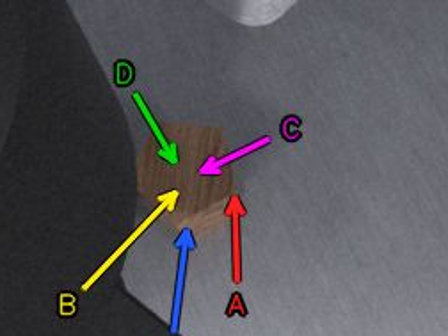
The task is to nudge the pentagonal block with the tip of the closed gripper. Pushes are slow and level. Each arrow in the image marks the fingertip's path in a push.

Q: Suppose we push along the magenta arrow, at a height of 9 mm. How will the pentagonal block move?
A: It slides, and turns counterclockwise by about 35° (seen from above).
